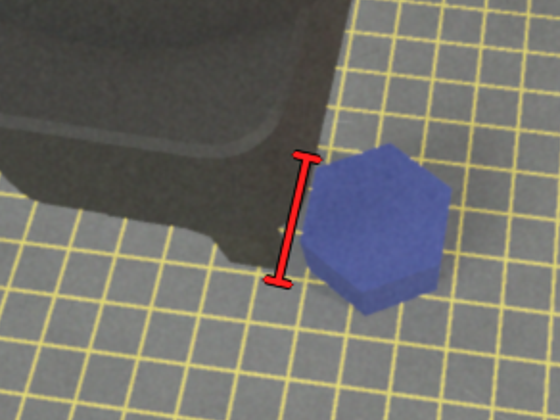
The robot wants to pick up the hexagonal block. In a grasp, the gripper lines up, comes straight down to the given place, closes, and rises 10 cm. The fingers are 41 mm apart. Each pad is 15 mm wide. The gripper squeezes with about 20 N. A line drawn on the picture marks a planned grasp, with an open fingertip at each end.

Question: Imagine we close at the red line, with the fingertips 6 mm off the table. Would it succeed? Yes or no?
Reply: No
